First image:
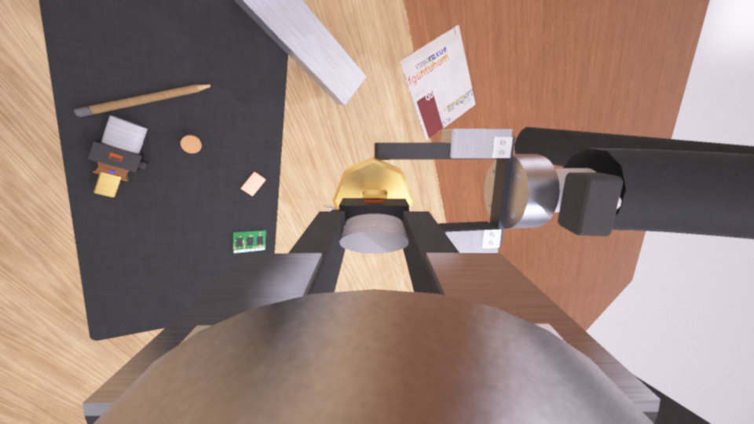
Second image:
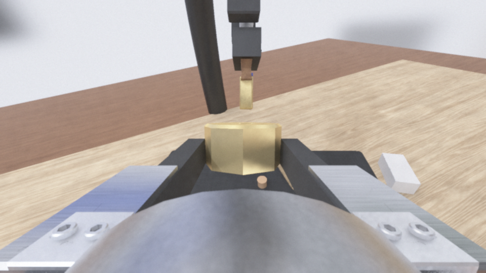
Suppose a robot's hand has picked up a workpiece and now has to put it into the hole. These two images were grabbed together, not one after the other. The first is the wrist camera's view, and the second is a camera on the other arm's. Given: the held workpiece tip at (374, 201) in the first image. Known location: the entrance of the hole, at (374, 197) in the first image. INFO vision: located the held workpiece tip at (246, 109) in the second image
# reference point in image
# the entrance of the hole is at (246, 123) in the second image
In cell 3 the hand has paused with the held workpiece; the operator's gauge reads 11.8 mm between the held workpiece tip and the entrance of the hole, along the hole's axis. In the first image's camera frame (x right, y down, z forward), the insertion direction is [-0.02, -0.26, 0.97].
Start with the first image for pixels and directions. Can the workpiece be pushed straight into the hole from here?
Yes. It's lined up and straight, so push it straight in.

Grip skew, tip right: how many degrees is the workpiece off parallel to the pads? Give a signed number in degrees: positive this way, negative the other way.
0
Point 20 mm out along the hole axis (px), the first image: (374, 203)
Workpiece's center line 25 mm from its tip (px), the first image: (374, 209)
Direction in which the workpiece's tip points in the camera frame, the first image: [-0.01, -0.26, 0.97]
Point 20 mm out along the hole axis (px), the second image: (246, 98)
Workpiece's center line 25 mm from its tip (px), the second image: (246, 77)
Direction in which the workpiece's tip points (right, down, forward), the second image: [0.00, 0.99, 0.11]
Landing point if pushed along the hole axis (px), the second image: (246, 123)
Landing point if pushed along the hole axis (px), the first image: (374, 198)
